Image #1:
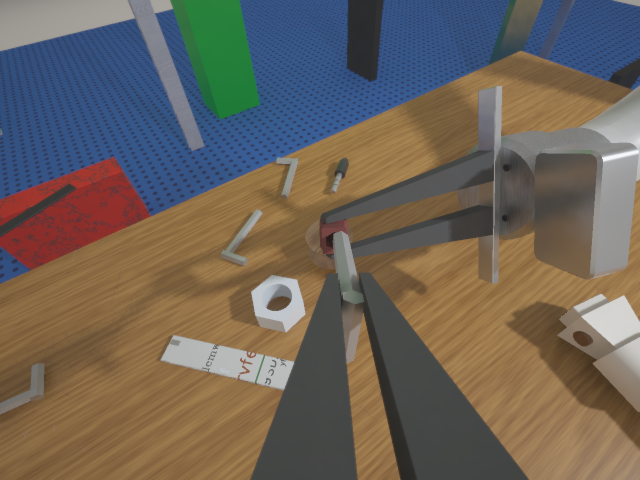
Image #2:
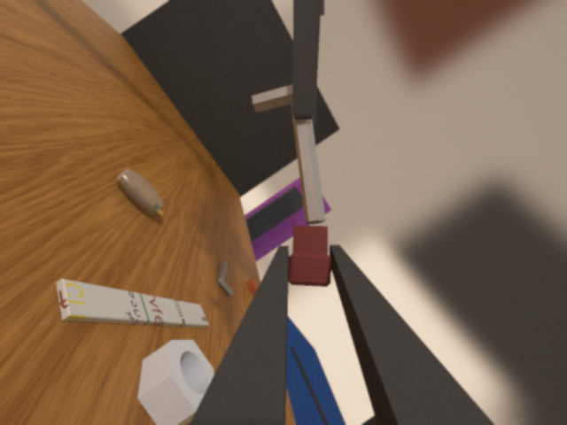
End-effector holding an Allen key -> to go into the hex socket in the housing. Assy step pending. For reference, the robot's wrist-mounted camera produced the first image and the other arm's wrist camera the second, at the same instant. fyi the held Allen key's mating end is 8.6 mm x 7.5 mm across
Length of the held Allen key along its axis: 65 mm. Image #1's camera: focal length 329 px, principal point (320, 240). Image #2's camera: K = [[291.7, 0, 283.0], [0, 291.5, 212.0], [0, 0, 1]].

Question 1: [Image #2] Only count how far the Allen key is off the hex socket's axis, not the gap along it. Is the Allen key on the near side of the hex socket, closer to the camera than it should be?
Yes
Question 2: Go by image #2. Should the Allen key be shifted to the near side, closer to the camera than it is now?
No
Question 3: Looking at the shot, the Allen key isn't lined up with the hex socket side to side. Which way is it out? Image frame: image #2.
Right
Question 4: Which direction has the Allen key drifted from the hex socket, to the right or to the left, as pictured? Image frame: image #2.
It has drifted to the right.
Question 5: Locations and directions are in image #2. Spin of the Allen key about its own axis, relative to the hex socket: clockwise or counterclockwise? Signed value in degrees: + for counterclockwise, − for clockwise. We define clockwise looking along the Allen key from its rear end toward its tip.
-8
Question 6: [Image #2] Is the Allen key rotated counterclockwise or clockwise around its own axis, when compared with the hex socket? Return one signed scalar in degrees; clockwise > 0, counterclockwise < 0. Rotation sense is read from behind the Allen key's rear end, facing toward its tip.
8
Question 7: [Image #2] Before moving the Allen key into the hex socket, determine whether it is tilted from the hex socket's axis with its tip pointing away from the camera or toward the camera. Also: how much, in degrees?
Away, 1°
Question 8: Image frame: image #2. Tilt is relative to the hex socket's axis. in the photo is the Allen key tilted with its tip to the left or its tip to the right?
right
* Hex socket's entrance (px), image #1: (334, 241)
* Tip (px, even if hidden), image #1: (340, 238)
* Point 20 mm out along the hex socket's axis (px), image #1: (335, 252)
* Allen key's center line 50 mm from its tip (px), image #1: (348, 290)
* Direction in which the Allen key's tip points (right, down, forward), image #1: [-0.01, -0.40, 0.92]
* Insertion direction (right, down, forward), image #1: [0.02, -0.26, 0.97]
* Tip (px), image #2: (315, 222)
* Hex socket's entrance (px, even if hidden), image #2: (311, 227)
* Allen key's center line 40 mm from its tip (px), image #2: (304, 134)
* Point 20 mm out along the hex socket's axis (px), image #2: (312, 183)
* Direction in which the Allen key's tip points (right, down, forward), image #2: [0.11, 0.98, -0.19]
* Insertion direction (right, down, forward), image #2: [-0.04, 0.98, -0.19]
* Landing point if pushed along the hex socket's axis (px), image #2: (315, 227)
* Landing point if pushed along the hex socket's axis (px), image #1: (340, 237)
